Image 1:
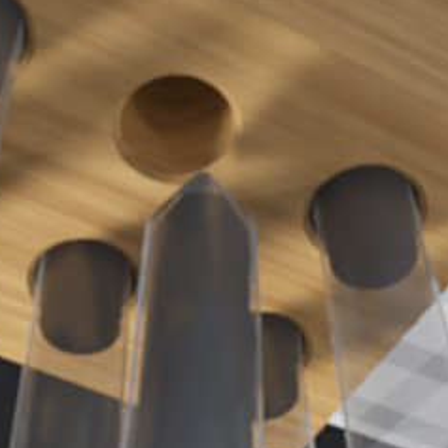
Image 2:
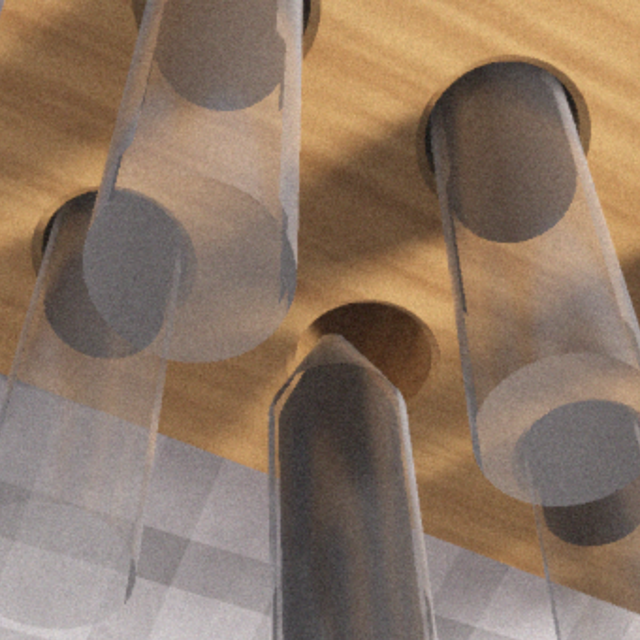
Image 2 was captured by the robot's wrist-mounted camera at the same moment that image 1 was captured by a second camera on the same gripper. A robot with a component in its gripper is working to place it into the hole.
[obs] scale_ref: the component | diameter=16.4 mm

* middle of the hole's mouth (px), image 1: [177, 130]
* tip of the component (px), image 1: [203, 182]
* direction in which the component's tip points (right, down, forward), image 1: [0.06, -0.66, 0.75]
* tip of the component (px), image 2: [332, 347]
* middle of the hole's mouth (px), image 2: [364, 365]
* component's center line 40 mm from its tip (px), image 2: [348, 571]
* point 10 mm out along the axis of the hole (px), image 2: [366, 411]
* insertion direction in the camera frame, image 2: [-0.01, -0.68, 0.73]
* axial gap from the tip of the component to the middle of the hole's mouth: 5.0 mm
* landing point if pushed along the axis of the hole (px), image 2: [331, 325]
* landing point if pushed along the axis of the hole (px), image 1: [203, 164]
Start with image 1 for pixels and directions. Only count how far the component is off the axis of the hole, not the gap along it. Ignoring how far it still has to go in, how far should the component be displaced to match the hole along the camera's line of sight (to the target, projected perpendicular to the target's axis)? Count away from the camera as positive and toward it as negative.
-6.3 mm
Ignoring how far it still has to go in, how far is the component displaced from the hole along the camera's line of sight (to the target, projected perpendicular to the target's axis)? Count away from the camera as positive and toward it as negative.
+6.3 mm
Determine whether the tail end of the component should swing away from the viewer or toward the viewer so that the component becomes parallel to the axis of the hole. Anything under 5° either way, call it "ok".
ok
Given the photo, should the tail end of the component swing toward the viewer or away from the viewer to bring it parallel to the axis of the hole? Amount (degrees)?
away, 1.2°
